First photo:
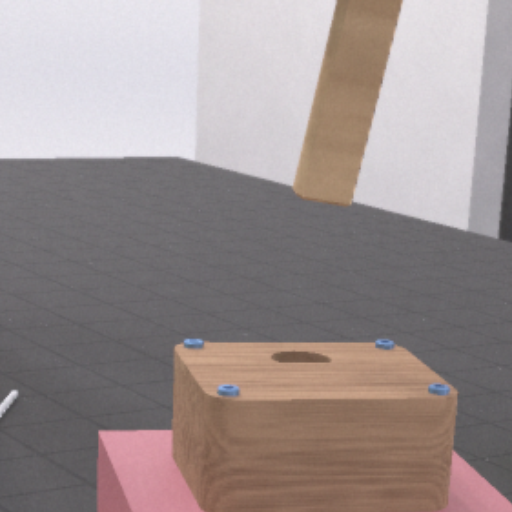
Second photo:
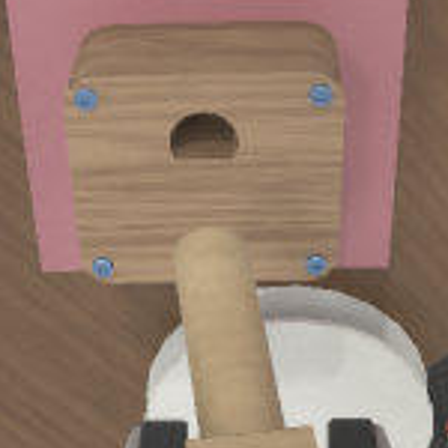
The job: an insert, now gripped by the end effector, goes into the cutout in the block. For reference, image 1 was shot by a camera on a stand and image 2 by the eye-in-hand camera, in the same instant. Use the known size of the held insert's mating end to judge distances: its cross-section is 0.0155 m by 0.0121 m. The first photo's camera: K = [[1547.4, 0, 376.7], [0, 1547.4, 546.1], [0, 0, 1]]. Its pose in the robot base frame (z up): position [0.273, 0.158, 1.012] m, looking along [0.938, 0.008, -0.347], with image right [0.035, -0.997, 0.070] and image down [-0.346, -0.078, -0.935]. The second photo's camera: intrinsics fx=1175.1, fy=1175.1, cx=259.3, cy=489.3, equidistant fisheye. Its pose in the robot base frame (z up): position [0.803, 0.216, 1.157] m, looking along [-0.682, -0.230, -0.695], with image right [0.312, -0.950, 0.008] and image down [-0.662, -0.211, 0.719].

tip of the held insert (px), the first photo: (321, 198)
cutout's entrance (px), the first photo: (301, 358)
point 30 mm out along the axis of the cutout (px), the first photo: (307, 244)
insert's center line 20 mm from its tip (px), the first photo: (340, 121)
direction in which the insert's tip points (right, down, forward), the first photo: [-0.25, 0.86, 0.45]
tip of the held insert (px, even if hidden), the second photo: (210, 250)
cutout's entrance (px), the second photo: (203, 142)
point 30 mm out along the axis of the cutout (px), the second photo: (199, 211)
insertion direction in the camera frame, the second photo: [-0.01, -0.72, 0.69]
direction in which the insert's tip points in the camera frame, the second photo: [-0.15, -0.82, 0.55]
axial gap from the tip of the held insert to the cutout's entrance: 42 mm
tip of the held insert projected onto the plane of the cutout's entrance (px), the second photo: (215, 150)
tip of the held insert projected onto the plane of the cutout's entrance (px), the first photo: (312, 360)

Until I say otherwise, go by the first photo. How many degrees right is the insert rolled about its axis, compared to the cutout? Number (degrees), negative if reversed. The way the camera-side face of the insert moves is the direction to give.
0

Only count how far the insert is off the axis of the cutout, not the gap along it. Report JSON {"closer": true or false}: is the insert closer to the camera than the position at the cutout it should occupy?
{"closer": true}

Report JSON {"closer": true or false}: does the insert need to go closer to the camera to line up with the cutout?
{"closer": false}

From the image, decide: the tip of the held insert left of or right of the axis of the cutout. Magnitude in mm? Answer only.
3 mm right

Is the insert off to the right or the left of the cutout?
It's off to the right.

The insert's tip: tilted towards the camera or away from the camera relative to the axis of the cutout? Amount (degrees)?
8° away

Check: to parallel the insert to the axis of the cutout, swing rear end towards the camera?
no

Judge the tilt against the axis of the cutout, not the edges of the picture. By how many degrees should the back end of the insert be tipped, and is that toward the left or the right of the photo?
10°, toward the left.

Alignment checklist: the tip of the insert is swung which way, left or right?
left

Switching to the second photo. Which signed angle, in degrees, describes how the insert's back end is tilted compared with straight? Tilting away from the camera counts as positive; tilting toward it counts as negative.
+9°

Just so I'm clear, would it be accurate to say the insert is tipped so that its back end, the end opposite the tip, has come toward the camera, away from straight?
No
